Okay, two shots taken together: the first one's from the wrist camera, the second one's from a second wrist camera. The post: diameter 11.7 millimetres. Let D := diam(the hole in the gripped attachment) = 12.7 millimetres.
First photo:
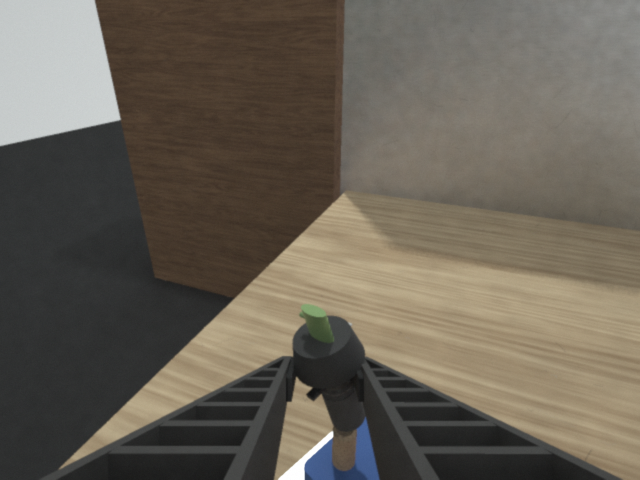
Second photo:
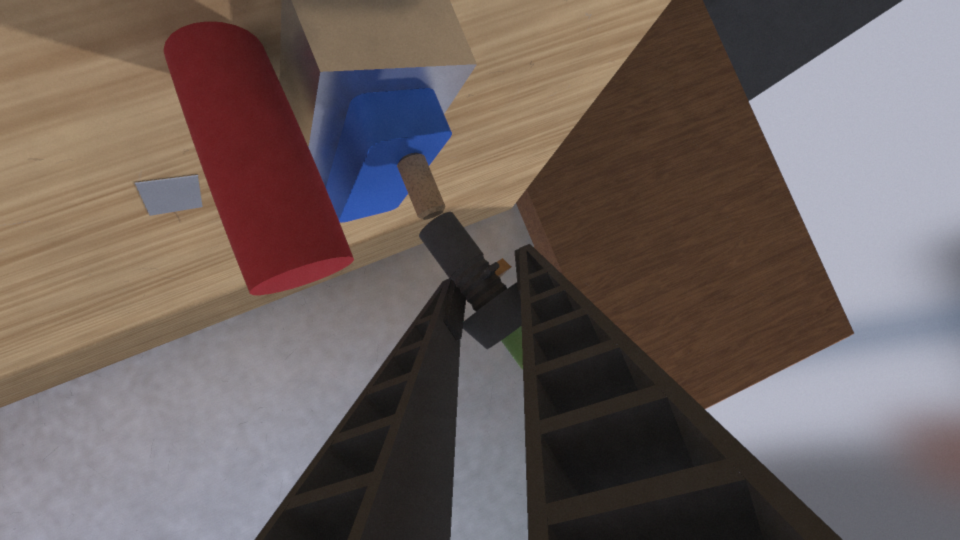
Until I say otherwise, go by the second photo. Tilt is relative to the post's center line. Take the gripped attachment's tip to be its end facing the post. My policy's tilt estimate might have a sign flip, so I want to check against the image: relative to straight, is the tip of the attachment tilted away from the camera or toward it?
The tip is tilted away from the camera.
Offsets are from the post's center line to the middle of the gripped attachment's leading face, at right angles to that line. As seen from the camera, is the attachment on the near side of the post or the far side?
far
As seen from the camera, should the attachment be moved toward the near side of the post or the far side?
near
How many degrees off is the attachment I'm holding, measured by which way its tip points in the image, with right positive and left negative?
-14°
